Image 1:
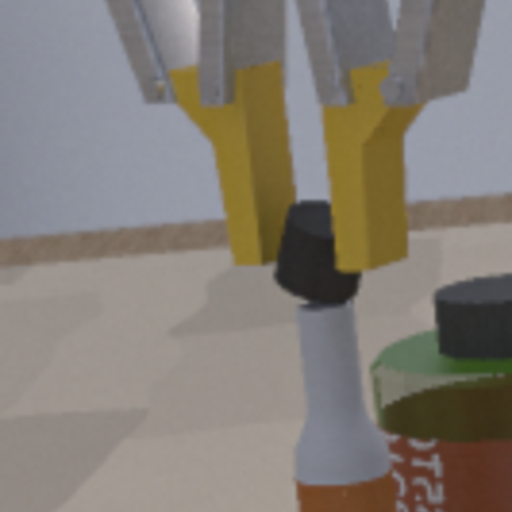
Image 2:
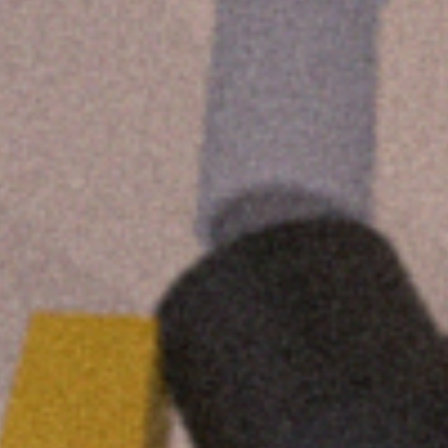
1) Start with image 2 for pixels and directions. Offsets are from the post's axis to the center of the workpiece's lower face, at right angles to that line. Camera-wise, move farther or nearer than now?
Nearer

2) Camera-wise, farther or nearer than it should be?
Farther

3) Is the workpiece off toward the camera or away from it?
away

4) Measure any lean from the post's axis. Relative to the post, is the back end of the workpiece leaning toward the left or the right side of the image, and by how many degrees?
Toward the right side, 23 degrees
